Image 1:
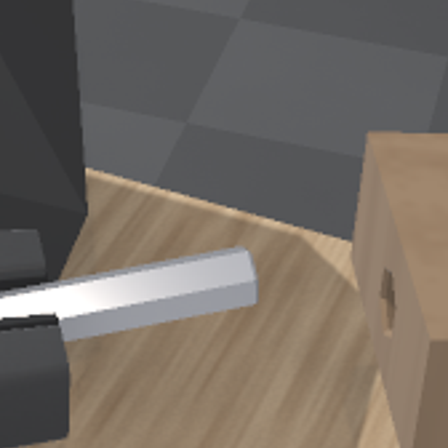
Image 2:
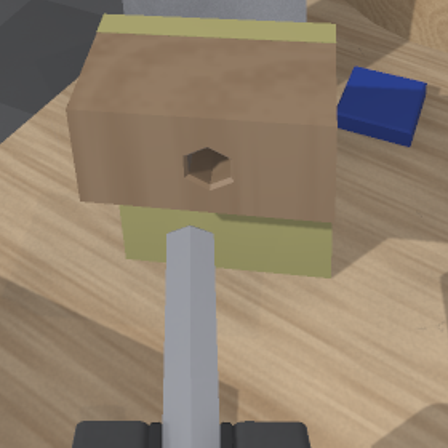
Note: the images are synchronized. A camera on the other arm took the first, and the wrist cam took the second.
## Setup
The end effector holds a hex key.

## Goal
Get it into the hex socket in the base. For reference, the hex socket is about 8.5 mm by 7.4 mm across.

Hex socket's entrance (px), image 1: (387, 302)
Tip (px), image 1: (252, 274)
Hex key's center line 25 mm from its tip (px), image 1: (62, 311)
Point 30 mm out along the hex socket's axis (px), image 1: (160, 300)
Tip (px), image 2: (190, 238)
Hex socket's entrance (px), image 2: (208, 169)
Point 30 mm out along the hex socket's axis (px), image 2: (181, 330)
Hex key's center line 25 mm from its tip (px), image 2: (191, 424)
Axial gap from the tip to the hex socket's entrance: 18 mm
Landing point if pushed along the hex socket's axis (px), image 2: (206, 149)
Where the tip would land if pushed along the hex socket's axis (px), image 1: (391, 275)

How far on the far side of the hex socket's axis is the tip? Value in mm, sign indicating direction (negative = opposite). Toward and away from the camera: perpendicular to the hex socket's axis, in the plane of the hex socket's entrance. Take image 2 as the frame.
-4

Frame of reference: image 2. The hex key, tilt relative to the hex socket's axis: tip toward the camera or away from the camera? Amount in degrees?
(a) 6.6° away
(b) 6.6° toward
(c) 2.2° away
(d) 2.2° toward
b

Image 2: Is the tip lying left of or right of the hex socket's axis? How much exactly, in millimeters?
Left, 1 mm

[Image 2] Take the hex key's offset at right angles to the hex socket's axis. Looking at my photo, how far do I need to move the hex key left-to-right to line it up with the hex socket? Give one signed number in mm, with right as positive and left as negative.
+1 mm

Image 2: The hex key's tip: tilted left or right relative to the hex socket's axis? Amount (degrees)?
Left, 9.4°

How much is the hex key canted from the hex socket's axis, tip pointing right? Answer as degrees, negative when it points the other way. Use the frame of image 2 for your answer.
-9.4

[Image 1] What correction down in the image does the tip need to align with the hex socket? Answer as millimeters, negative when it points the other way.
4

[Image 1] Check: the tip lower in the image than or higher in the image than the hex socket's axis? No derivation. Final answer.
Higher

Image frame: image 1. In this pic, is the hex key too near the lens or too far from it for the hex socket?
Too near

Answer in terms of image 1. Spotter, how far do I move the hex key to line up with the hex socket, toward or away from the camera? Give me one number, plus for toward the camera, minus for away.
-2 mm
